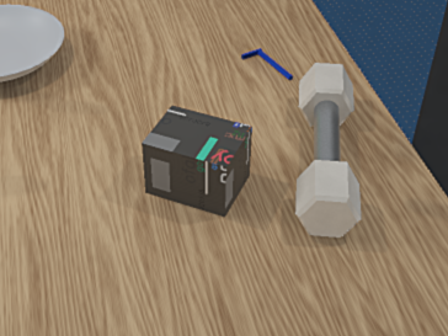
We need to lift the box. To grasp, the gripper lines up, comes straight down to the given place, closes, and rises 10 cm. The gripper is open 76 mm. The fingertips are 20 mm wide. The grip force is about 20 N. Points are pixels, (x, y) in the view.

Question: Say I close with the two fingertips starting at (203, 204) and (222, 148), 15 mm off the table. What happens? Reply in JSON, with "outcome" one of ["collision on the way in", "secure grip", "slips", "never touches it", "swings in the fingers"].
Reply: {"outcome": "secure grip"}
